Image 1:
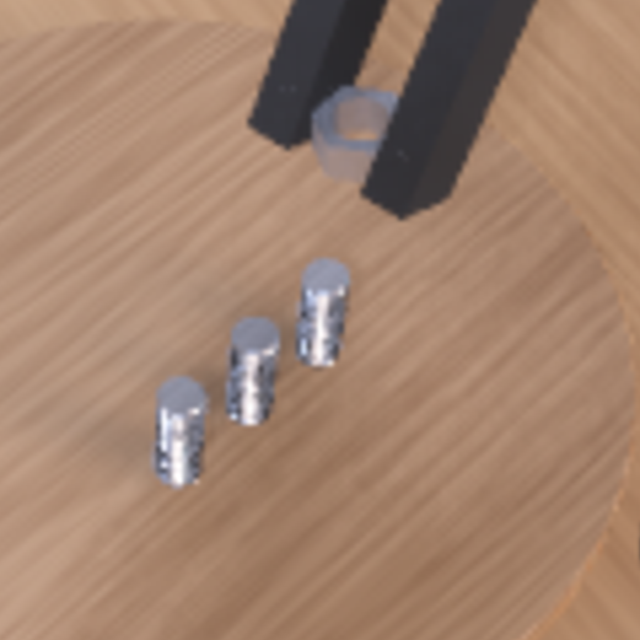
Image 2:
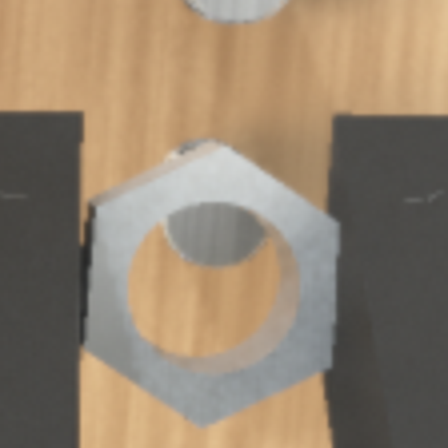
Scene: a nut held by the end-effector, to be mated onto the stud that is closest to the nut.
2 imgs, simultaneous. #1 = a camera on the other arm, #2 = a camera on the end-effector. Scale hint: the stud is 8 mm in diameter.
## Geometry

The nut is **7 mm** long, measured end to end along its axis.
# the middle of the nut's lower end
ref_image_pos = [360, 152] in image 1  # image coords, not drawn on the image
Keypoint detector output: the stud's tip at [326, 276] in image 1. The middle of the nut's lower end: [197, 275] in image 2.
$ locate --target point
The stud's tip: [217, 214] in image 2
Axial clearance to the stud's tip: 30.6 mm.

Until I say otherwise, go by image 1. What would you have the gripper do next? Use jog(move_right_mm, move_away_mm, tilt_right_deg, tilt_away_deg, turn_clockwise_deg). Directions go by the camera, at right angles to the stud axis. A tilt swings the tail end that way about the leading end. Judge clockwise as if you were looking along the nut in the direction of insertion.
jog(-2.5, 1.2, 5, -1, 0)
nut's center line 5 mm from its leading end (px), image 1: [360, 127]
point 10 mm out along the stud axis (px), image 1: [332, 235]
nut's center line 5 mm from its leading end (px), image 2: [209, 284]
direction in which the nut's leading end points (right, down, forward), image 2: [-0.06, -0.07, 1.00]
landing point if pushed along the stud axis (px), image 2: [177, 217]
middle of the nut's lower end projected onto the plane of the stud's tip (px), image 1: [341, 283]
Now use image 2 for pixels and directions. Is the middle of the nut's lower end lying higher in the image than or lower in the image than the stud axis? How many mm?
lower, 0.2 mm
